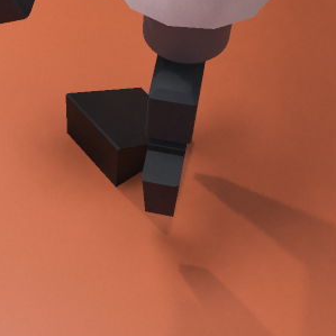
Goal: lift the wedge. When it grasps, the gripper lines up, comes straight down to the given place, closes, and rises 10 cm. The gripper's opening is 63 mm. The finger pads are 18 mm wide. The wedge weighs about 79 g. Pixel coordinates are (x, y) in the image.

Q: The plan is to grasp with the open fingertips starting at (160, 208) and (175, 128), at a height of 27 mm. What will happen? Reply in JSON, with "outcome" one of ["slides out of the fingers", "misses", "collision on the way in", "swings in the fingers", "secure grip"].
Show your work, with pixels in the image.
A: Way in: clear.
Between the pads: nothing. They close 6 mm short of it.
Answer: {"outcome": "misses"}
